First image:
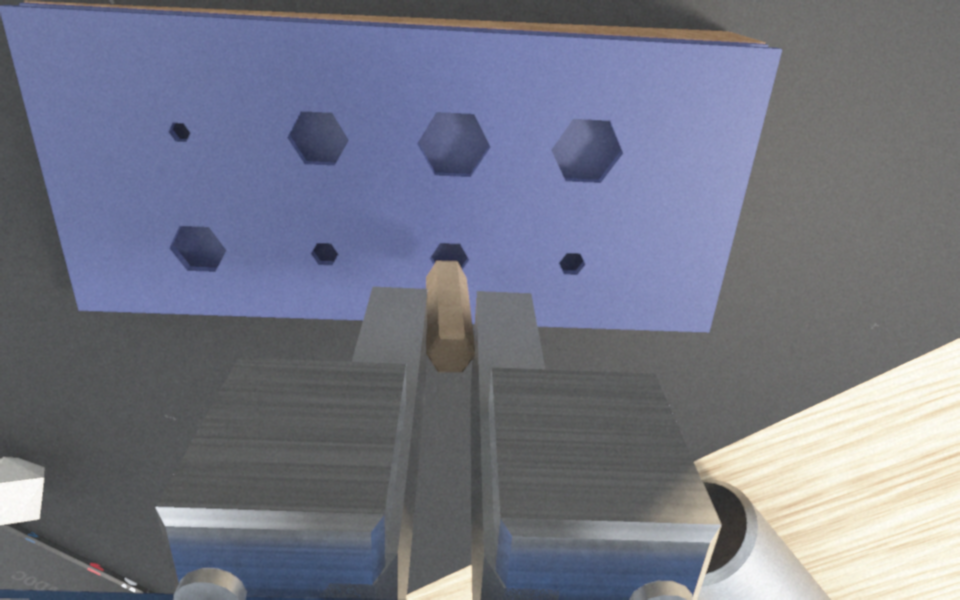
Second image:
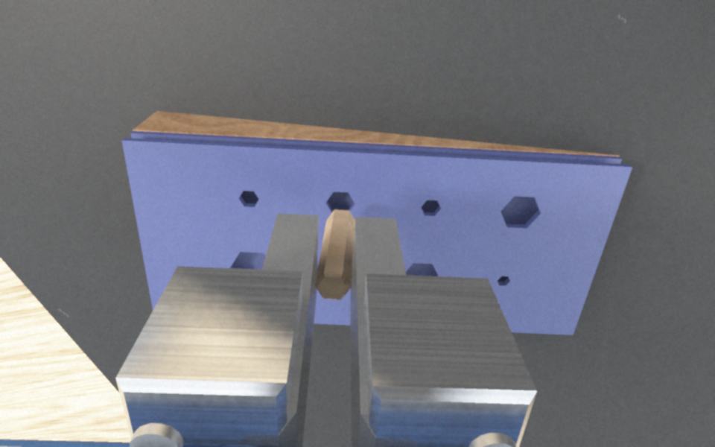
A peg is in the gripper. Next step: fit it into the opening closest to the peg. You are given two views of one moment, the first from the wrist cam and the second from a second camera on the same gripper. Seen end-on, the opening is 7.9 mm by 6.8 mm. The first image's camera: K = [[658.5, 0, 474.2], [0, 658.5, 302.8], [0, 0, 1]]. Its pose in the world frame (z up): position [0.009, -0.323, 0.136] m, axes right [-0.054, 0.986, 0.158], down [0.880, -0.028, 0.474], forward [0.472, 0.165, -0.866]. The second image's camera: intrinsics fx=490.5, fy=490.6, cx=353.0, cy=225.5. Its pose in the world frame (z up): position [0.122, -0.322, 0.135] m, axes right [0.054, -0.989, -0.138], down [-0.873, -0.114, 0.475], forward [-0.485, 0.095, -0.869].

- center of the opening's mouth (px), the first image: [449, 259]
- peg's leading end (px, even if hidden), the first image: [446, 276]
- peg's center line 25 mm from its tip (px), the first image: [450, 345]
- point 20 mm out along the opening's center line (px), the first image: [448, 307]
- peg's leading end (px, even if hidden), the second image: [341, 220]
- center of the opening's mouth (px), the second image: [340, 203]
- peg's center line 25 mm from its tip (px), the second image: [333, 279]
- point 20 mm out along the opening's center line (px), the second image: [338, 241]
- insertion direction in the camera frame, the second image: [0.00, -0.49, 0.87]
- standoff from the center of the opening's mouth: 8.8 mm
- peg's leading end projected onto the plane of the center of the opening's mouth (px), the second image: [342, 205]
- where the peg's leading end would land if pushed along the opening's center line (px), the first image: [446, 257]
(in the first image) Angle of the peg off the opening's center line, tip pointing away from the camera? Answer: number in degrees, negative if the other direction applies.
1
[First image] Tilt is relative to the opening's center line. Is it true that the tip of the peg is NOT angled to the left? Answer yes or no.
no
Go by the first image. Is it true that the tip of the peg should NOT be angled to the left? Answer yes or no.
yes
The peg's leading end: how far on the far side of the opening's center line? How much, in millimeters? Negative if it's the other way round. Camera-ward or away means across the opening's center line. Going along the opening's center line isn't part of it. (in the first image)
-0.4
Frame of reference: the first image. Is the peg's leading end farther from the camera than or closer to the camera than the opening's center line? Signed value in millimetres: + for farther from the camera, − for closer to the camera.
-0.4
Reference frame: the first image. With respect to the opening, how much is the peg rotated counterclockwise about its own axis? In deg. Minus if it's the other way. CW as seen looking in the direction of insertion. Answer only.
0
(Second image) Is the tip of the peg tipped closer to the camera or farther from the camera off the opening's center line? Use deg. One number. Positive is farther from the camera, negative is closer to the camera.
-1
